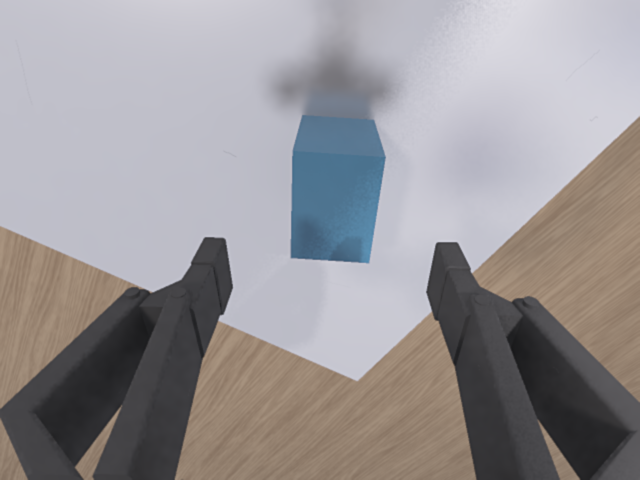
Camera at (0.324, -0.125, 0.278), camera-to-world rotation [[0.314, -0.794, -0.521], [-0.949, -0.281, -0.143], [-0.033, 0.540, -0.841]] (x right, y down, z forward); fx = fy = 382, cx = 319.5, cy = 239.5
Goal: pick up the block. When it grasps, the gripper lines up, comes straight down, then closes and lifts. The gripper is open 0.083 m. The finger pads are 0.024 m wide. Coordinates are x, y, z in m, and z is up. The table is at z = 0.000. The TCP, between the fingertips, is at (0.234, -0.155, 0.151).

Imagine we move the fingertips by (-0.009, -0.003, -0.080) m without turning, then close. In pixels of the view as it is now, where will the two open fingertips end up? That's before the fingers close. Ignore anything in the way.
(263, 198) and (400, 200)

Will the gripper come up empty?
No

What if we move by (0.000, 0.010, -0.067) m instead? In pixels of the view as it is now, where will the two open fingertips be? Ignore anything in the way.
(240, 188) and (388, 190)

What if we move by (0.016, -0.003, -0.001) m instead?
(244, 234) and (454, 238)
